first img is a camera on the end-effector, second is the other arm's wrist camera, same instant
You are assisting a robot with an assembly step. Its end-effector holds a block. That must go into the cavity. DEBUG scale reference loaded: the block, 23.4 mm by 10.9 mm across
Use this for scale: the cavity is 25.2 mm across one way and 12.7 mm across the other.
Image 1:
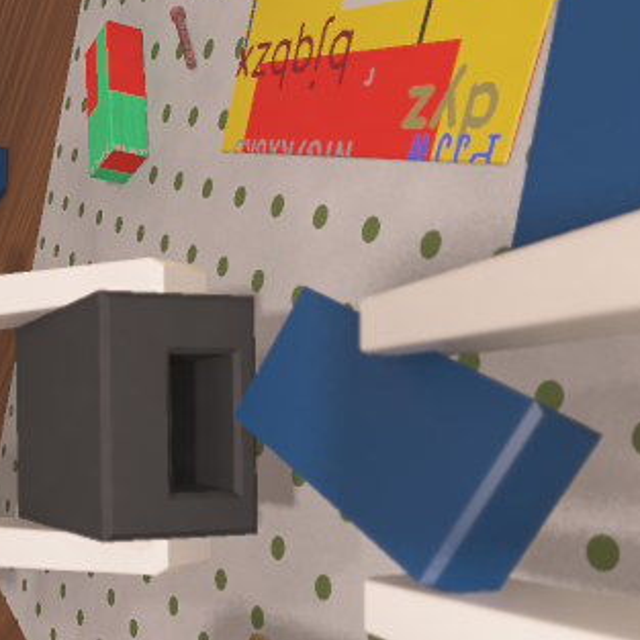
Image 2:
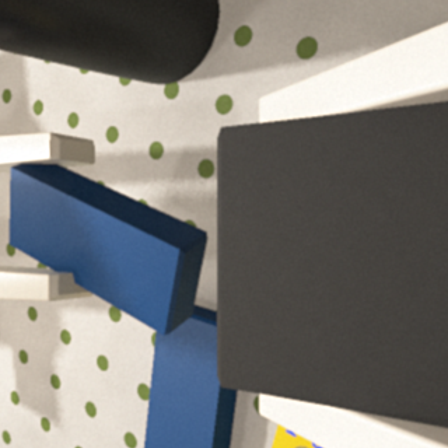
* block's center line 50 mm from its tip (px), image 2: (32, 205)

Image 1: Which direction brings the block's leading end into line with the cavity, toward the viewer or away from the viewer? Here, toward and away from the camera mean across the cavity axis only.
toward

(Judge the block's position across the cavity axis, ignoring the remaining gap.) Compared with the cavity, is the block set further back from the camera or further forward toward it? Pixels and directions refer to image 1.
Further back
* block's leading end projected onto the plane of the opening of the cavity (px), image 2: (273, 292)
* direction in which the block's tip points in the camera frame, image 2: [0.74, 0.37, -0.56]

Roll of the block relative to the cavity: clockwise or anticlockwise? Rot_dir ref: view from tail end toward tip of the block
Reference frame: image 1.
clockwise

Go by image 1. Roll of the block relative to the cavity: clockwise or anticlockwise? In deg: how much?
clockwise, 21 degrees
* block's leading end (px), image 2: (188, 286)
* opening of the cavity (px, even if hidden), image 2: (261, 246)

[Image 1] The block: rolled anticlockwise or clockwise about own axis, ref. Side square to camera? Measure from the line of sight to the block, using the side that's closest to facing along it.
anticlockwise

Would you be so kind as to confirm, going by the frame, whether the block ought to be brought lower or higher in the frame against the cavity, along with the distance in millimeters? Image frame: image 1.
Lower, 9 mm

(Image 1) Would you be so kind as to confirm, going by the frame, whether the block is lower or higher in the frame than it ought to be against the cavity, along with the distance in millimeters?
Higher, 9 mm
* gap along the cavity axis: 20 mm
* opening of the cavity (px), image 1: (204, 423)
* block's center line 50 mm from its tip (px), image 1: (490, 496)

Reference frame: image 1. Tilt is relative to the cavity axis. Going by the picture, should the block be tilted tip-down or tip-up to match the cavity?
tip-down

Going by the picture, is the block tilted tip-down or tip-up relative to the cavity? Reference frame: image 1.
tip-up

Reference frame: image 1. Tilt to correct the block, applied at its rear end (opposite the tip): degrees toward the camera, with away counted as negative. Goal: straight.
-6°

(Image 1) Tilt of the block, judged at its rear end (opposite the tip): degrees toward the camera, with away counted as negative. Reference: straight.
6°
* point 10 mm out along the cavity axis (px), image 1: (231, 421)

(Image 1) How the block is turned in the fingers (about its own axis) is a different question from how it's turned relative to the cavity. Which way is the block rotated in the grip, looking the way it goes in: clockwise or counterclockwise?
clockwise

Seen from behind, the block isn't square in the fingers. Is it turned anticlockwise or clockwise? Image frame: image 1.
clockwise
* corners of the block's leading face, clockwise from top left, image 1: (303, 291), (346, 313), (281, 428), (238, 410)
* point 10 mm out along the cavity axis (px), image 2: (215, 245)
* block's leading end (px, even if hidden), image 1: (292, 362)
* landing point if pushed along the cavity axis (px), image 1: (234, 371)
